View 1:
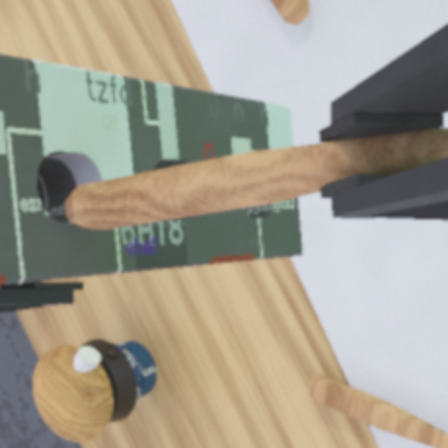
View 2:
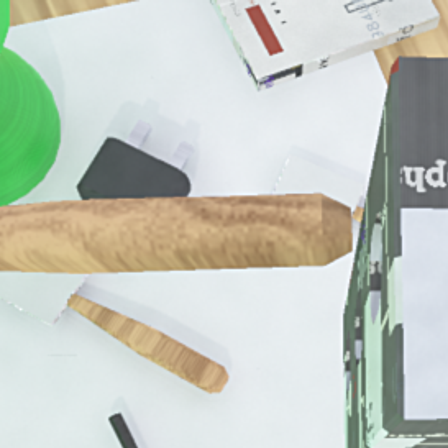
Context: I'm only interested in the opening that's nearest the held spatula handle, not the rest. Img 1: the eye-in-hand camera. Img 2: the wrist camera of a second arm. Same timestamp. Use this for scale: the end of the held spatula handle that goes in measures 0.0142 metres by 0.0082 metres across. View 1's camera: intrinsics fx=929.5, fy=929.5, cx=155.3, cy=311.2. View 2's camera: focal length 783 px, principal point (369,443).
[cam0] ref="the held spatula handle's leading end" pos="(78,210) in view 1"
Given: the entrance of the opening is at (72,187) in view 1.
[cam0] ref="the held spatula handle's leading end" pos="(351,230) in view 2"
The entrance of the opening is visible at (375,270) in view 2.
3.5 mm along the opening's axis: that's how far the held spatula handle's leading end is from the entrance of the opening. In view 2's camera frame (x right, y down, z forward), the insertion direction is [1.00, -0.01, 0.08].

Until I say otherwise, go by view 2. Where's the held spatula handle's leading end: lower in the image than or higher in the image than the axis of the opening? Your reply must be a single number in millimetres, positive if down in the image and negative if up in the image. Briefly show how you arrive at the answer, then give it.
Leading end at (351,230), opening at (375,270)
Gap along the axis ≈ 3.5 mm
Pushed straight in, it lands at (376,230)
Its miss has a component of 40.0 px up in the image
Scale that way ≈ 7.22 px/mm
Offset = 40.0 / 7.22 = 5.5 mm
Answer: -5.5
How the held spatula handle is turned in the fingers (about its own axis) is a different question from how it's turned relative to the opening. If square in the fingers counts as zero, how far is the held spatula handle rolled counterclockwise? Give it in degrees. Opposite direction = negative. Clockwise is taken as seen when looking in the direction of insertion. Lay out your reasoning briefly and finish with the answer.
Across its leading end, its midline runs from (351,212) to (352,247)
Square in the fingers, that would run from (351,212) to (352,247)
So it's rolled about 0°
Answer: 0
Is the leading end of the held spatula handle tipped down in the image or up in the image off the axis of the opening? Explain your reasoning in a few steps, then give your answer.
Leading end at (351,230)
30 mm back along its center line: (137,236)
If it were straight, that would be at (134,226)
The difference has a component of 9.5 px down in the image
At about 7.48 px/mm, that's 9.5 / 7.48 = 1.3 mm
Its back end leans asin(1.3 / 30) = 2° that way, so its leading end points up in the image
Answer: up
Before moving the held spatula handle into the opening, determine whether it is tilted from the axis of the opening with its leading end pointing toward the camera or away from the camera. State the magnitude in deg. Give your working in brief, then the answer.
If it were straight, the held spatula handle would be seen about 87° from end-on
It's seen about 89° from end-on
Its back end leans 89 - 87 = 2° away from the camera, so its leading end points toward the camera
Answer: toward, 2 degrees
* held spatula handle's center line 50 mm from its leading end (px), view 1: (320,167)
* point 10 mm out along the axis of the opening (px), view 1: (111,180)
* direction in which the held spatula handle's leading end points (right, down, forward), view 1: [-0.83, 0.08, 0.55]
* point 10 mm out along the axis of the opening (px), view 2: (305,269)
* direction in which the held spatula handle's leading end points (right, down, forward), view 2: [1.00, -0.04, 0.03]
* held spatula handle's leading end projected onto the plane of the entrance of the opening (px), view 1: (65,212)
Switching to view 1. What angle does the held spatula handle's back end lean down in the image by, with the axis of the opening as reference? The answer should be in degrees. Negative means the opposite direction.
-1
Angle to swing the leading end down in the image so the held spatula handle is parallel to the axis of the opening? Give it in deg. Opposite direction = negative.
-1
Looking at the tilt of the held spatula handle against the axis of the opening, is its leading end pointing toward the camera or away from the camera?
toward
